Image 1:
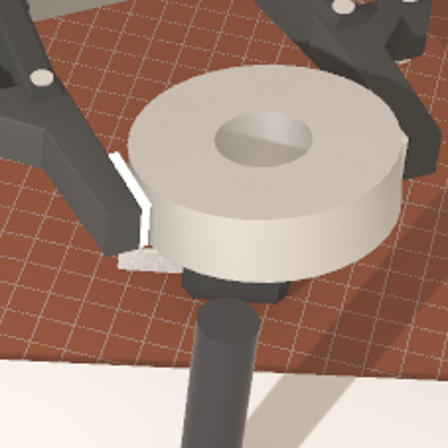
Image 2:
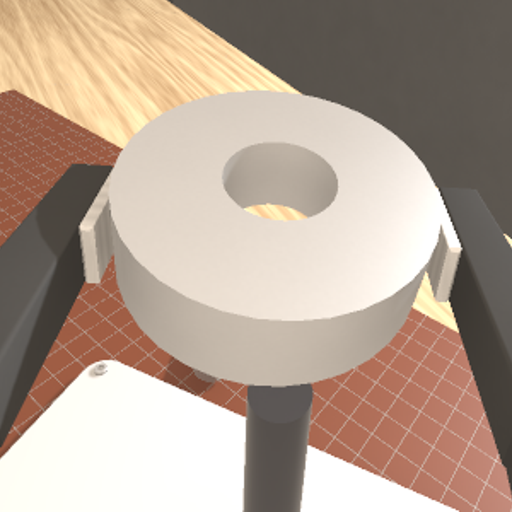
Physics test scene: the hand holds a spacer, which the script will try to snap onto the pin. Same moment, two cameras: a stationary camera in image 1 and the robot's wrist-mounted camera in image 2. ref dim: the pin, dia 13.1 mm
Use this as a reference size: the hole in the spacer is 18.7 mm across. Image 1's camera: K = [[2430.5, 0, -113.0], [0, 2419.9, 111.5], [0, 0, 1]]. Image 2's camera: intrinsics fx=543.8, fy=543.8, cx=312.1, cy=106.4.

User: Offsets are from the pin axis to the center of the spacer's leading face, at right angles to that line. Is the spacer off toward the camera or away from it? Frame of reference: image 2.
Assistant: away
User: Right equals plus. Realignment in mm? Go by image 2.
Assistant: 3.4 mm
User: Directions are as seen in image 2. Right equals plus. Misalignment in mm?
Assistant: -3.4 mm
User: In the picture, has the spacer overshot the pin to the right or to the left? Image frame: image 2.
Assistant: It has overshot to the left.
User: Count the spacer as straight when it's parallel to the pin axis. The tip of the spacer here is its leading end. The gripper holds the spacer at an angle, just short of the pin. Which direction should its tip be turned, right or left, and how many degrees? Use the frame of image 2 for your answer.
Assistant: Right, 3.7 degrees
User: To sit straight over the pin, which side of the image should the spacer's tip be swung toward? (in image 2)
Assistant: Right
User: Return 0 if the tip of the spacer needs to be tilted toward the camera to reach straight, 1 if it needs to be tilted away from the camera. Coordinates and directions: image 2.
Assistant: 0
